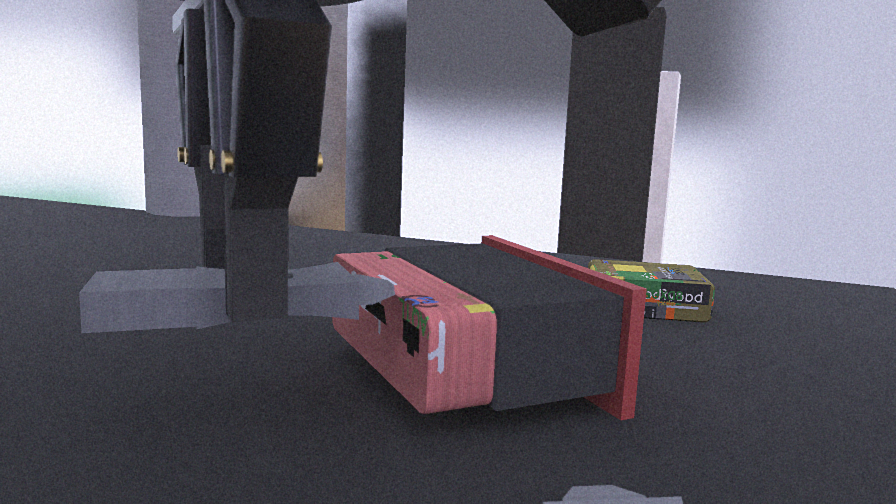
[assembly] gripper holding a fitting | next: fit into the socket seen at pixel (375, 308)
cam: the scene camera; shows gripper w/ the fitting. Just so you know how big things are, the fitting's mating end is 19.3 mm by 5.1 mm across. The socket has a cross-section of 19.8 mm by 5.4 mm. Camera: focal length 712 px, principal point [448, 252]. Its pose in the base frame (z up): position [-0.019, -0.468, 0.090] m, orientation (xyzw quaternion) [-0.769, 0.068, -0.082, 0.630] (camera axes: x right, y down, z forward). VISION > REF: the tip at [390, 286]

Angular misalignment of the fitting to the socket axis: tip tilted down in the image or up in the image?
down
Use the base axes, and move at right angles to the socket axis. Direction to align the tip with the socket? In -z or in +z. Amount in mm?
-z, 13.0 mm
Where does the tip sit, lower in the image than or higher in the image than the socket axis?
higher
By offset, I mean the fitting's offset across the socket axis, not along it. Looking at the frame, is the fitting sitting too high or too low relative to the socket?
Too high
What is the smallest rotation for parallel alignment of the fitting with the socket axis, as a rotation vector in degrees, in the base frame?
[0, 0, 7]
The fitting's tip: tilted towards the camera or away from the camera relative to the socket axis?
towards
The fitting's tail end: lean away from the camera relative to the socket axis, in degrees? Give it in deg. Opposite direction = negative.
7
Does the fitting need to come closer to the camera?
No.
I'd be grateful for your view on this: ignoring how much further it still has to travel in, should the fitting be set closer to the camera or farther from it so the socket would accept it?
farther
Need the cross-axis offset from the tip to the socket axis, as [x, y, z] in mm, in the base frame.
[-5.5, 22.9, -13.0]
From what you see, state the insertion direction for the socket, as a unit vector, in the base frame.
[0.97, 0.24, 0.00]
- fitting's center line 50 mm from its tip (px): [201, 295]
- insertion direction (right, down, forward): [0.90, -0.05, 0.43]
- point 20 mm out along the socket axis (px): [313, 313]
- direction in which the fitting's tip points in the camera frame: [0.95, -0.03, 0.32]
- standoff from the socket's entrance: 4.4 mm
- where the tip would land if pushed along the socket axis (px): [405, 285]
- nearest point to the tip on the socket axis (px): [362, 309]
